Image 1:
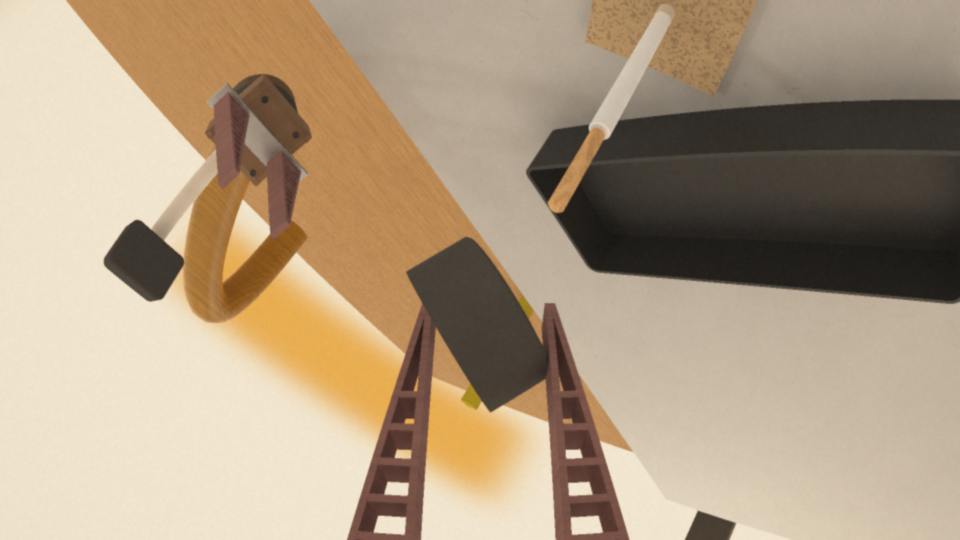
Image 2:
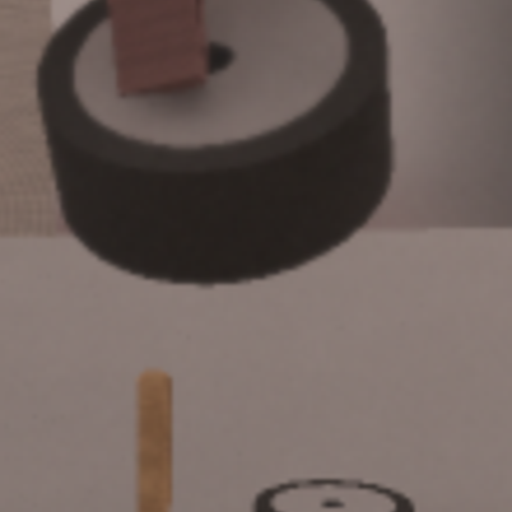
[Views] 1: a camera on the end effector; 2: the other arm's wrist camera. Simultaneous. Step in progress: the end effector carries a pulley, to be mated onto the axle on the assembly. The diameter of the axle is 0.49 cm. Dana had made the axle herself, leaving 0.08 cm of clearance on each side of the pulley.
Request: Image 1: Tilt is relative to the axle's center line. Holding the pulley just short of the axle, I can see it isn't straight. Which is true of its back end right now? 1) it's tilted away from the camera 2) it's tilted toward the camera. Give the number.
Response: 1

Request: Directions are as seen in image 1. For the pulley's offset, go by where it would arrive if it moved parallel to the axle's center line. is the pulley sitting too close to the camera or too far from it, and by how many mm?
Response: too far from the camera, 9.7 mm

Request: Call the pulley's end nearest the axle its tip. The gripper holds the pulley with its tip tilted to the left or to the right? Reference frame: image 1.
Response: The tip is tilted to the right.
